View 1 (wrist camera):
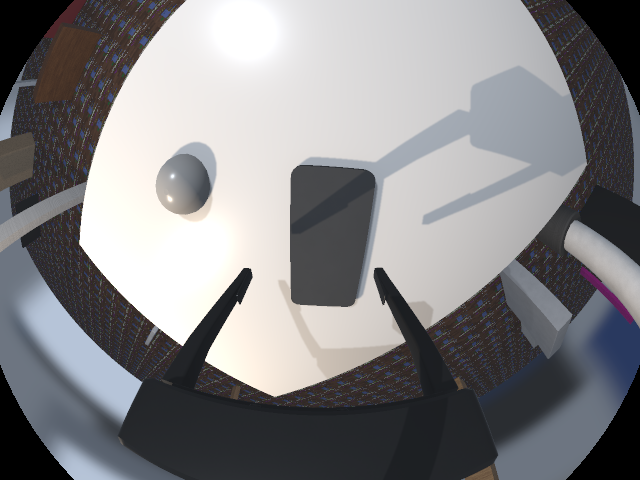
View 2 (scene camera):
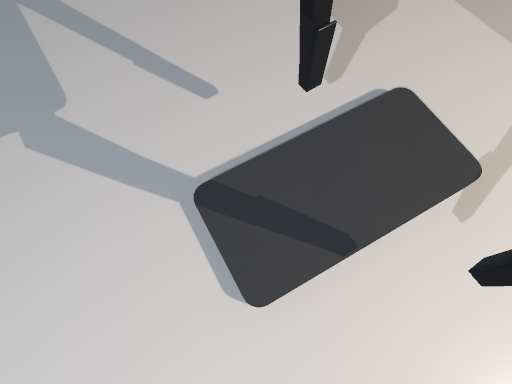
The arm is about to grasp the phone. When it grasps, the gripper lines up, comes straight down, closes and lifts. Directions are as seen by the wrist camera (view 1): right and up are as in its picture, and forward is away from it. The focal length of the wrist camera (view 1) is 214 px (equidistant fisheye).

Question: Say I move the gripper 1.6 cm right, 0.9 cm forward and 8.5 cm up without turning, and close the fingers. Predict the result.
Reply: It's held firmly, and lifts cleanly.

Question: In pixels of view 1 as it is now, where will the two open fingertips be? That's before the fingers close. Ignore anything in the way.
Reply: (272, 179) and (386, 178)

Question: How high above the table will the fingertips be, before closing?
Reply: 0.3 cm

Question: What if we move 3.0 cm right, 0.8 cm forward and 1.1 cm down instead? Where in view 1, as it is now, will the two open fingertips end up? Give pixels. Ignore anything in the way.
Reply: (286, 284) and (401, 281)

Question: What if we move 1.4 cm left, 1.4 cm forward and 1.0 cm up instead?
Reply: (242, 260) and (355, 259)

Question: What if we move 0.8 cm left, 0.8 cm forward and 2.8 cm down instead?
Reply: (247, 300) and (361, 301)

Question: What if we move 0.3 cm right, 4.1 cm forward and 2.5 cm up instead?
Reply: (265, 244) and (367, 243)
